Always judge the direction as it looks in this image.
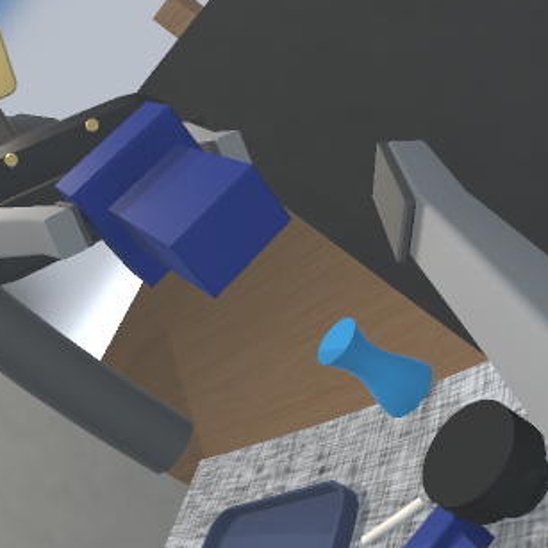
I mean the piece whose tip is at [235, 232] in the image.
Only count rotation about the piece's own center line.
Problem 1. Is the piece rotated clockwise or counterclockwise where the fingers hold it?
Counterclockwise
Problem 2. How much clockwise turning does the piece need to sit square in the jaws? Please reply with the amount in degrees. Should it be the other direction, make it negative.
19
